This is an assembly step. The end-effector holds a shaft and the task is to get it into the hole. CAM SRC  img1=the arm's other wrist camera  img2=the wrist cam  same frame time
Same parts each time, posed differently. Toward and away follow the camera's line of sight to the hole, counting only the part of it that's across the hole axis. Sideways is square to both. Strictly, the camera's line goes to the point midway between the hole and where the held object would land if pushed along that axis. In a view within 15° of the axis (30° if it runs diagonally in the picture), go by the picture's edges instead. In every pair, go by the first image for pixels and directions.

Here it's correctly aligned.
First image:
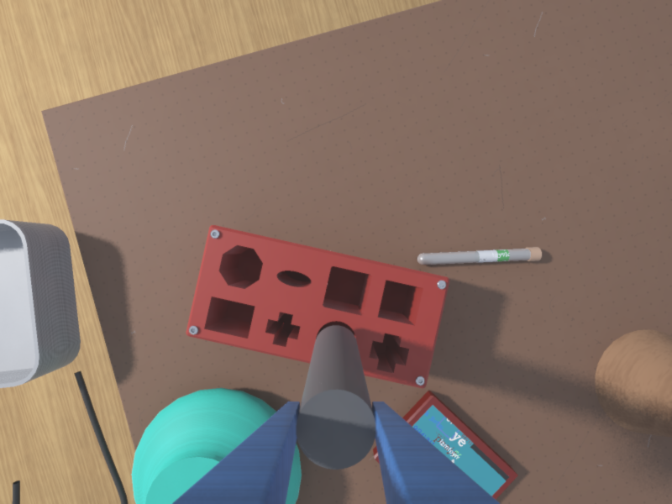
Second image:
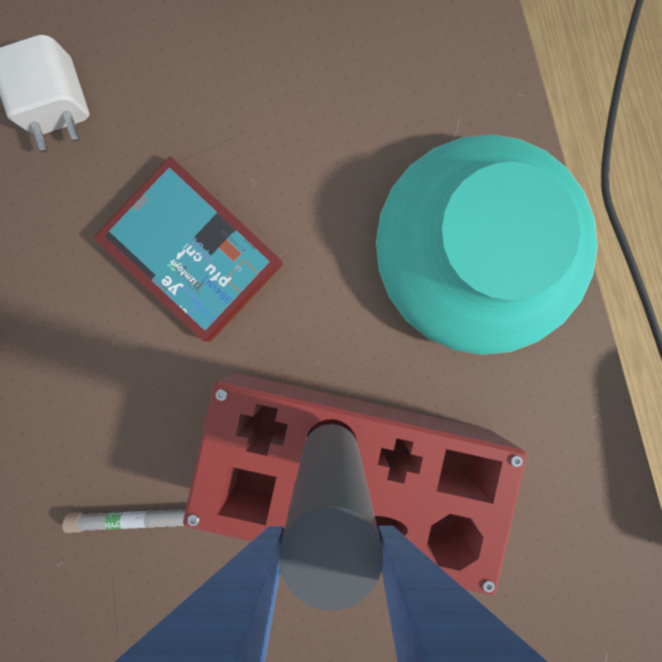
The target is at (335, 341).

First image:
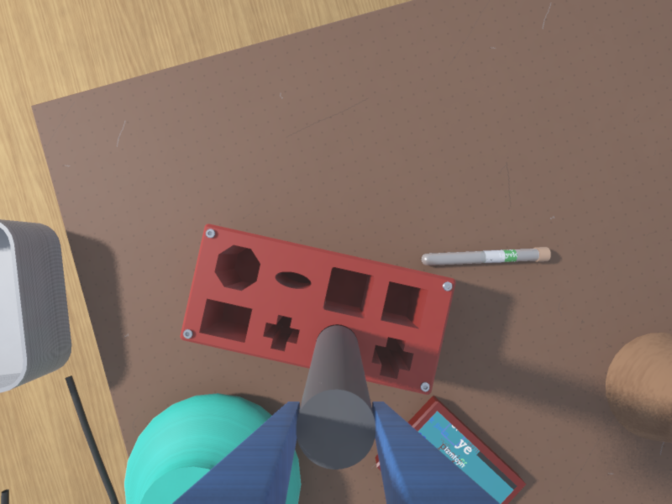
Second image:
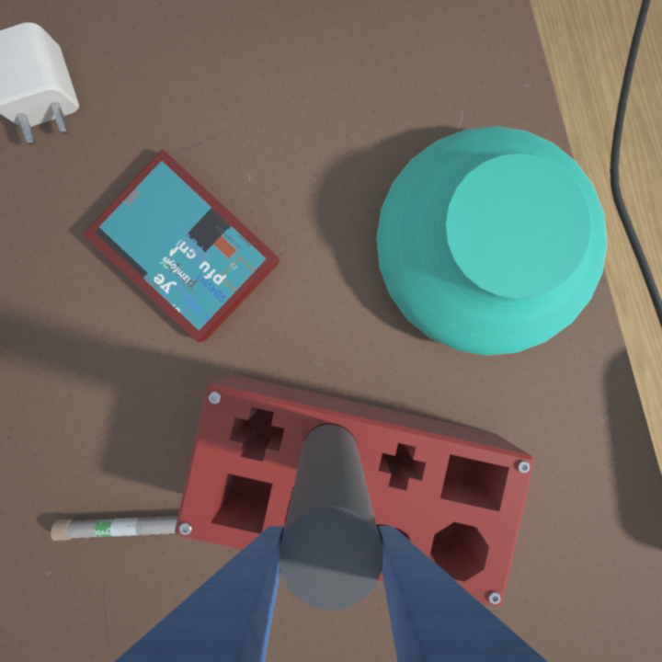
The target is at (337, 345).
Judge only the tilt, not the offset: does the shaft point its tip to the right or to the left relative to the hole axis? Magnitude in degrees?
0°
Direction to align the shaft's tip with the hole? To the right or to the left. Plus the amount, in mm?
0.0 mm
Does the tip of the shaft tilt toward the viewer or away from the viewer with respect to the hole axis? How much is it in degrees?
0°

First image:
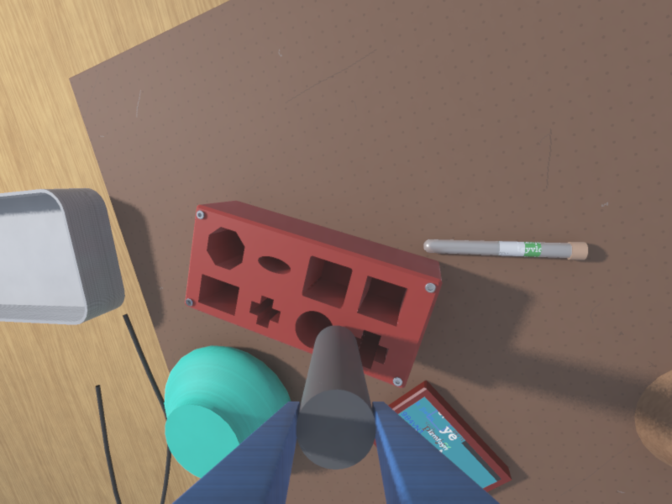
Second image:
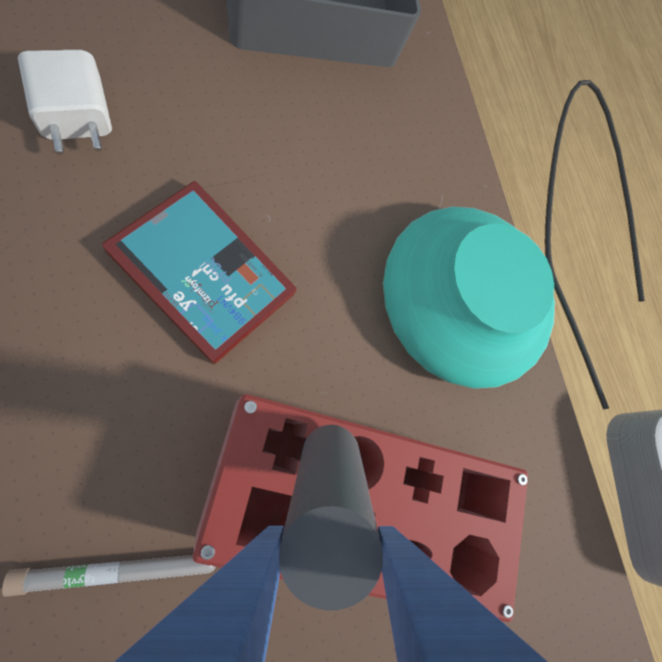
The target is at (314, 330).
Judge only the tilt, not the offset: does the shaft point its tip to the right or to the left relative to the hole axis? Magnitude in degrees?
6° left
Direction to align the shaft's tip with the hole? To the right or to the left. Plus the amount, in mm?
16.4 mm left
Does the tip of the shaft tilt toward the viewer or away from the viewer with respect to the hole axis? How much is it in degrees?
19° away

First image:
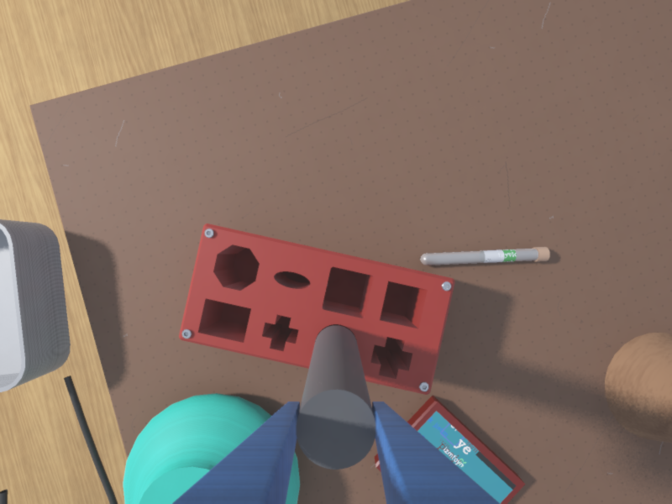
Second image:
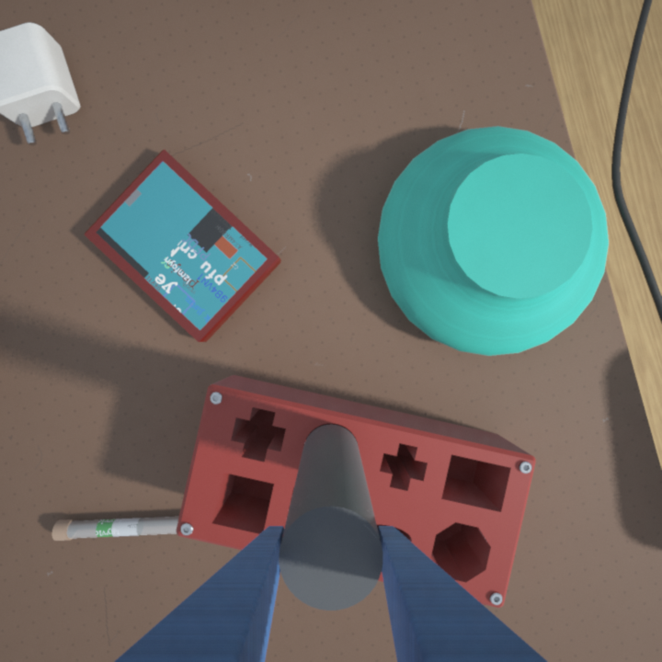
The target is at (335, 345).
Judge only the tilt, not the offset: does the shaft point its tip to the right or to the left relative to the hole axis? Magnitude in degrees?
0°
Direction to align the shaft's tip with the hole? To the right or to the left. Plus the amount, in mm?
0.0 mm
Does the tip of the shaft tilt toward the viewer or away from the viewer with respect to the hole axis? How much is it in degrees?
0°
